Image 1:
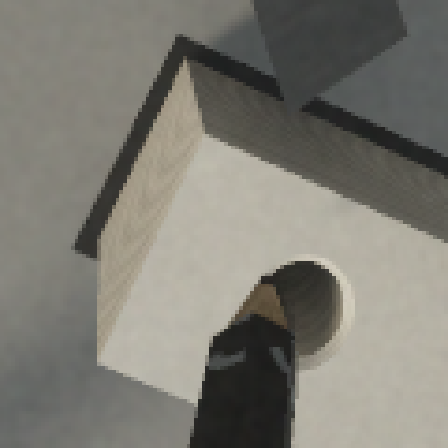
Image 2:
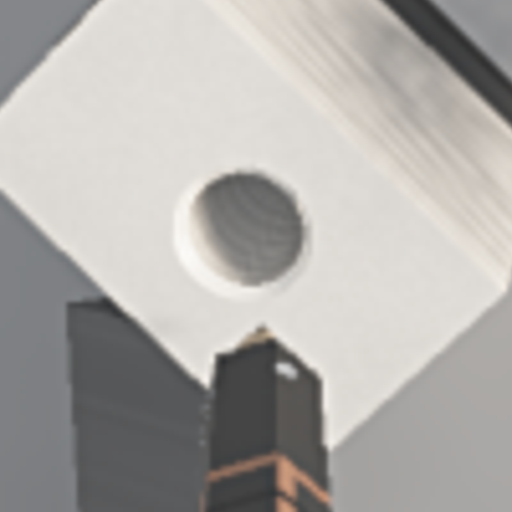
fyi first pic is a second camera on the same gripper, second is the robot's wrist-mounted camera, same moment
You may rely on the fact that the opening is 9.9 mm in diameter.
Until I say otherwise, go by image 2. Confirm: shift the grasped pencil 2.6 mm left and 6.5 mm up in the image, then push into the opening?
No. Swing the grasped pencil's tail end 13° left and 4° down in the image, pivoting on its leading end. Then make that move, and push it straight in.

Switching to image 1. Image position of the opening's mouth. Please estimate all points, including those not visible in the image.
(301, 312)

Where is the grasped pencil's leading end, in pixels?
(266, 277)

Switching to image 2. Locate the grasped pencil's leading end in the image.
(261, 330)

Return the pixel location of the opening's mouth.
(242, 233)

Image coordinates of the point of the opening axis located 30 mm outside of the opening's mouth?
(136, 388)

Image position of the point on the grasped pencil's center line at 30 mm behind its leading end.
(261, 485)

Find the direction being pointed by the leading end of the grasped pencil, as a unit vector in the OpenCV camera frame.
[-0.02, -0.20, 0.98]

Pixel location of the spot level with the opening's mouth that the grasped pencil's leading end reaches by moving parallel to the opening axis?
(273, 311)

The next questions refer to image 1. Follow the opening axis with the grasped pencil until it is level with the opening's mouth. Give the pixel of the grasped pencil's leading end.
(261, 261)

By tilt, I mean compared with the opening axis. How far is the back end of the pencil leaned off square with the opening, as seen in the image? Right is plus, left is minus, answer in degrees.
-13°

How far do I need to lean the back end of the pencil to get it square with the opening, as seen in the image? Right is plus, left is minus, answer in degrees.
13°
